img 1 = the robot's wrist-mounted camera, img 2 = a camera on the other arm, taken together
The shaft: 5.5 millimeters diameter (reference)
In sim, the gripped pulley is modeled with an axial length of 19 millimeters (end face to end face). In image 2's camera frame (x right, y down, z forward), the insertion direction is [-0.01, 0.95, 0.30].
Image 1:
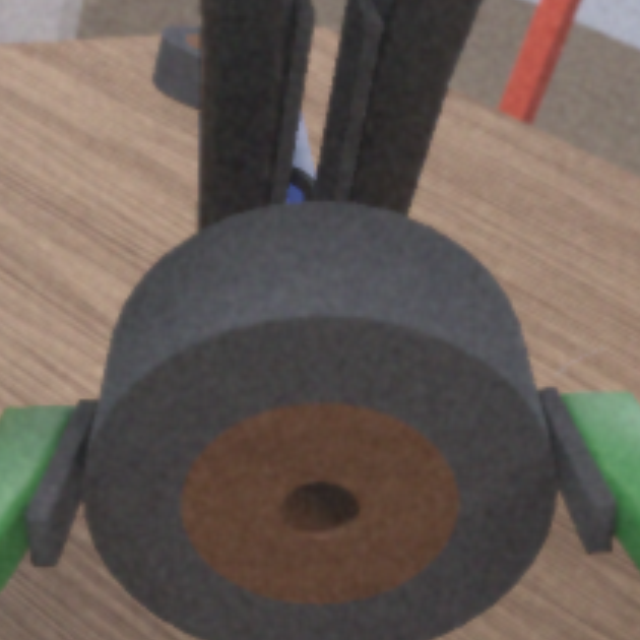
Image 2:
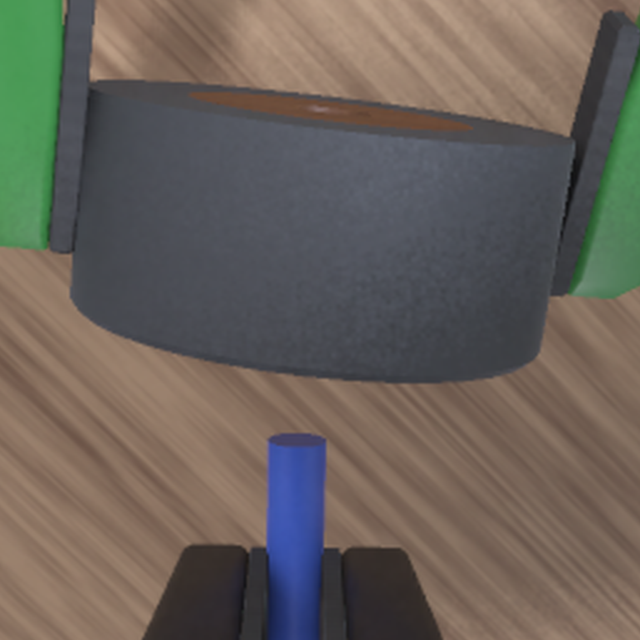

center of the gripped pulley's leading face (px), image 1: (316, 382)
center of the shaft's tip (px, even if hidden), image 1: (305, 336)
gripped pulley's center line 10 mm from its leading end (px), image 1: (318, 446)
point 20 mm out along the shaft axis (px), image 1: (326, 458)
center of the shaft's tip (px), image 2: (297, 440)
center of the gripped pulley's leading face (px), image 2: (304, 324)
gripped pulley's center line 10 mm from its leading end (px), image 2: (317, 213)
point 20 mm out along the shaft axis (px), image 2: (301, 225)
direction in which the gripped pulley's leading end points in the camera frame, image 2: [-0.11, 0.94, 0.31]
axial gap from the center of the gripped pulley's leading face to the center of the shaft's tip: 11.5 mm
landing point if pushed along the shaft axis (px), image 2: (301, 447)
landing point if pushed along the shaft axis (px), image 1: (305, 316)

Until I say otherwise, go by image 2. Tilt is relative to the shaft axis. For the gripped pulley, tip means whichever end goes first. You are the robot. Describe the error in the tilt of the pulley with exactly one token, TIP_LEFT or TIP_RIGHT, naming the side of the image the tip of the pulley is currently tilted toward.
TIP_LEFT

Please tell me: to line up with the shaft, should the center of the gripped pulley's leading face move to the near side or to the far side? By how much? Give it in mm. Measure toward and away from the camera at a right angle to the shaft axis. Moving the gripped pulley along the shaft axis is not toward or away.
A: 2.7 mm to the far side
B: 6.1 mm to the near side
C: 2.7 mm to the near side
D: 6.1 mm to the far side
A

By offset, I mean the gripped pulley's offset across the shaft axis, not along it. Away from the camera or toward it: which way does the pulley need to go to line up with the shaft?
away

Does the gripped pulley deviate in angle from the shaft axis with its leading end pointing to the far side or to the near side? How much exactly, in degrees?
1 degree to the far side

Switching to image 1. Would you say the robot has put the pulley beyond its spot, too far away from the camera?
No

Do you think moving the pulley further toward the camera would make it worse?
Yes
